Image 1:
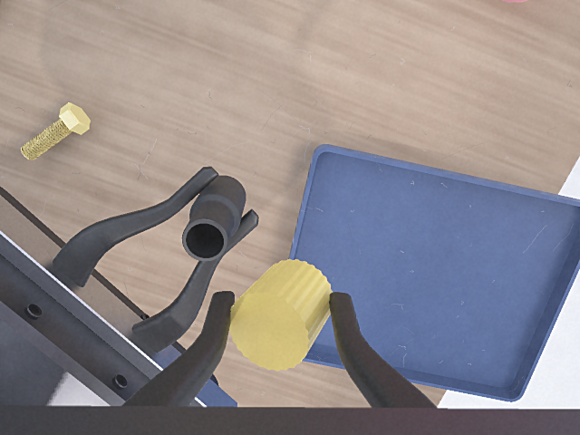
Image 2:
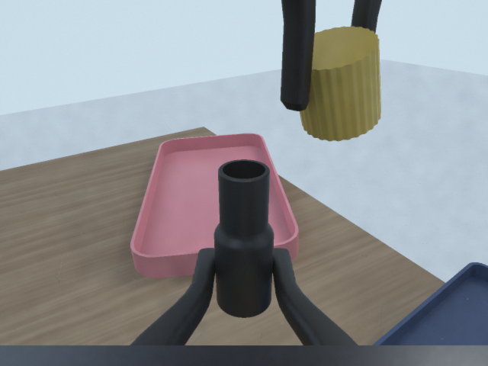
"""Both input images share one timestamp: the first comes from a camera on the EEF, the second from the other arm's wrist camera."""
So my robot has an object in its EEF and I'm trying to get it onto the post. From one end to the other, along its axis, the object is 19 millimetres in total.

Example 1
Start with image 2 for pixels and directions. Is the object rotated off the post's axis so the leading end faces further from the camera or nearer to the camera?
Further
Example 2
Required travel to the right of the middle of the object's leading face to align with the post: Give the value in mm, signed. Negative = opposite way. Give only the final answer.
-23
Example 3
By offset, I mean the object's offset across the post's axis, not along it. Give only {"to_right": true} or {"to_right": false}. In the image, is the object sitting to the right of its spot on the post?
{"to_right": true}
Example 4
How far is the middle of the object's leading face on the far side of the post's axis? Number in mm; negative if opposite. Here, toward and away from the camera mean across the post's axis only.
15
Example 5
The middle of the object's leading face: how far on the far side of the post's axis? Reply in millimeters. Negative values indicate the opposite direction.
15
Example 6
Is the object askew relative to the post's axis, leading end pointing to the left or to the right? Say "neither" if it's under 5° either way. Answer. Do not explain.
Right
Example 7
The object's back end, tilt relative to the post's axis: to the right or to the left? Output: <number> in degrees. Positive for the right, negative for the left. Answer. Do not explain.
-12.8
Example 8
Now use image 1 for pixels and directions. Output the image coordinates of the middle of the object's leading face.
(297, 294)
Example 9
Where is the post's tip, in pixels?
(204, 241)
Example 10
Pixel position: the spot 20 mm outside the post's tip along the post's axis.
(190, 273)
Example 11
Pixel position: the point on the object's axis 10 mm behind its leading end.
(283, 312)
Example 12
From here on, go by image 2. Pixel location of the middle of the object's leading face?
(340, 116)
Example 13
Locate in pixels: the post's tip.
(243, 169)
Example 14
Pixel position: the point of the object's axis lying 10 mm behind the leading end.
(336, 83)
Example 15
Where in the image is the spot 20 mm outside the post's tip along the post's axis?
(243, 87)
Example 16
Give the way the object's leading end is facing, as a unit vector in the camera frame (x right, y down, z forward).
[0.26, 0.70, 0.66]
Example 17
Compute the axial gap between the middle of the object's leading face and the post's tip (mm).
10
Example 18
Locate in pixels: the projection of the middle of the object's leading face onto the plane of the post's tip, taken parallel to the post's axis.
(336, 151)
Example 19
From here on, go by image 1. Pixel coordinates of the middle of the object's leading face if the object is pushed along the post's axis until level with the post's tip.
(296, 277)
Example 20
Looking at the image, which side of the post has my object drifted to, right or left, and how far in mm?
Right, 27 mm
